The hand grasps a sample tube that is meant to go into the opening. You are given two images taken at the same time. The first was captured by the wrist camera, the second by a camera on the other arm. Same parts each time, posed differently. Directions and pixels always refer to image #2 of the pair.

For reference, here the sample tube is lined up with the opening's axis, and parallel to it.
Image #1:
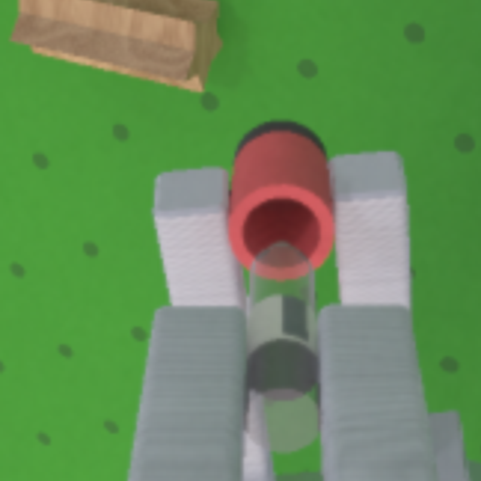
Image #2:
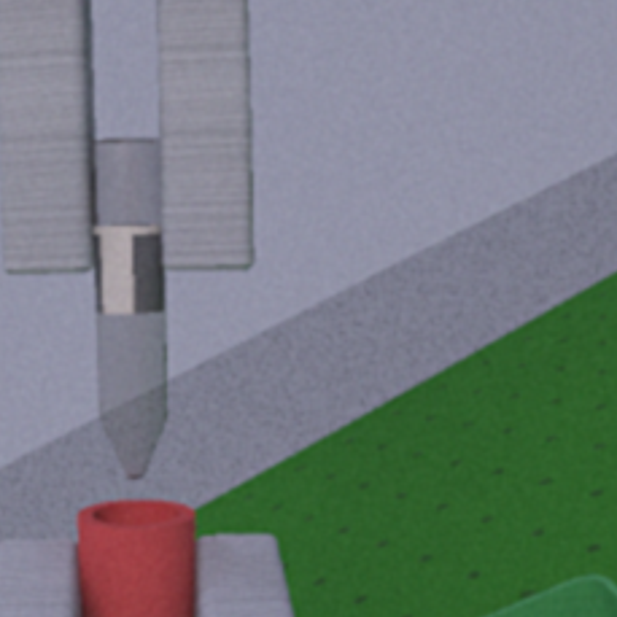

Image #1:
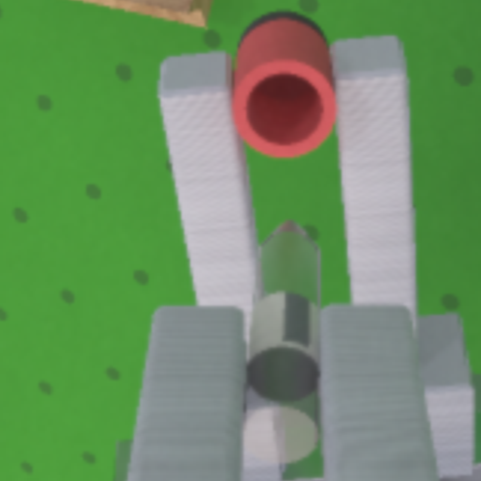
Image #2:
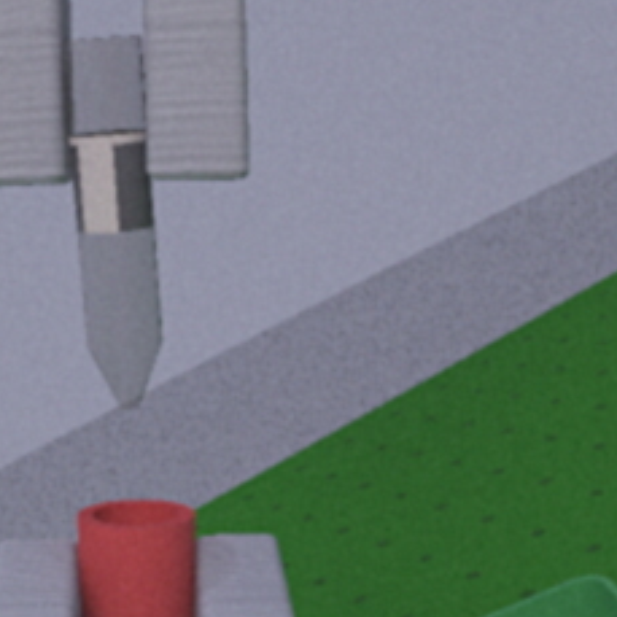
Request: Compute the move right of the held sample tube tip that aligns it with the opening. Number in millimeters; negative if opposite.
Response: 1
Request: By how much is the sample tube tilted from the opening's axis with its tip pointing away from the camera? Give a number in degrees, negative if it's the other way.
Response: 7.4
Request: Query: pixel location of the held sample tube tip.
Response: (129, 407)
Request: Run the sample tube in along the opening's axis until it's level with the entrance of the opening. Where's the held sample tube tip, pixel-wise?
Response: (133, 537)
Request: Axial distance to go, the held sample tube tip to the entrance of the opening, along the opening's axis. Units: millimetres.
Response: 19 mm

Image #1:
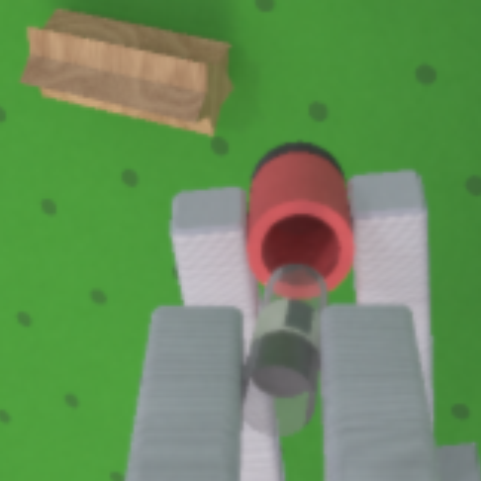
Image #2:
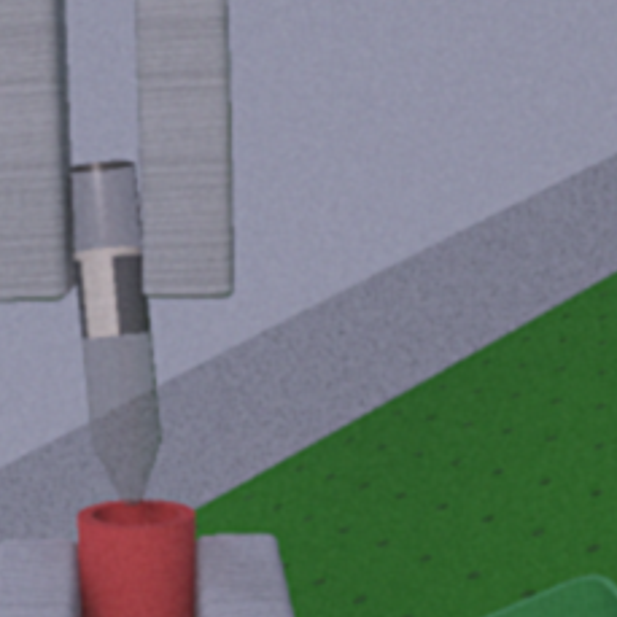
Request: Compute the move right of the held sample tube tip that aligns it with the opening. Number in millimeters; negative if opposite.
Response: 0
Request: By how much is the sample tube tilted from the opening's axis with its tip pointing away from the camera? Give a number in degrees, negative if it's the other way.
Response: -6.0
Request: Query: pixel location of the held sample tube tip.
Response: (132, 504)
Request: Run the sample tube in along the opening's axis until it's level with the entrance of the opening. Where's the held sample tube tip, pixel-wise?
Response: (132, 519)
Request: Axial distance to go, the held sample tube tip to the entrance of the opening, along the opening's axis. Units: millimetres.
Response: 2 mm

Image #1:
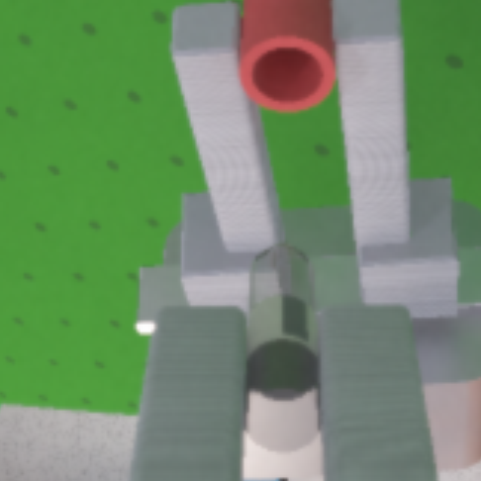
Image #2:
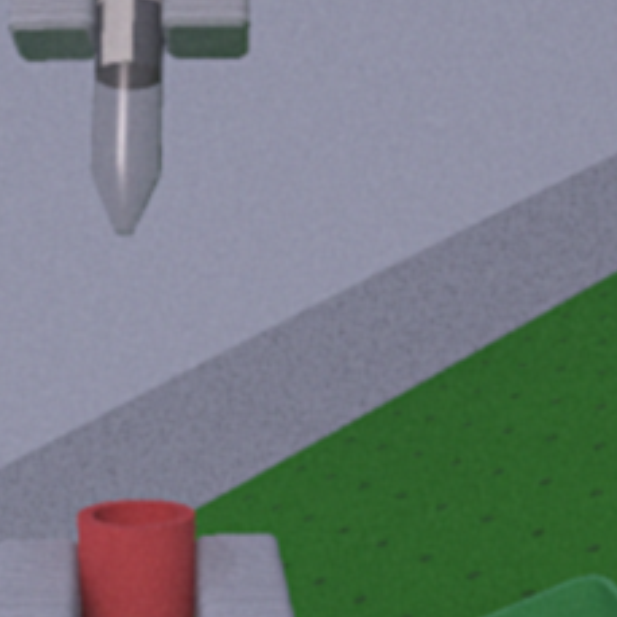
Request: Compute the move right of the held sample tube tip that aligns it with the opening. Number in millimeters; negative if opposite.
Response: 1
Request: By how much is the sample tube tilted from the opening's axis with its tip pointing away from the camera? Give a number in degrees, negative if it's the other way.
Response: -19.3
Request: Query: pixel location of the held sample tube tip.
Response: (123, 233)
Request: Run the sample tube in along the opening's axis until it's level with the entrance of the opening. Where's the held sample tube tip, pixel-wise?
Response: (131, 517)
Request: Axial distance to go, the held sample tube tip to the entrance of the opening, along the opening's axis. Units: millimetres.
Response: 43 mm
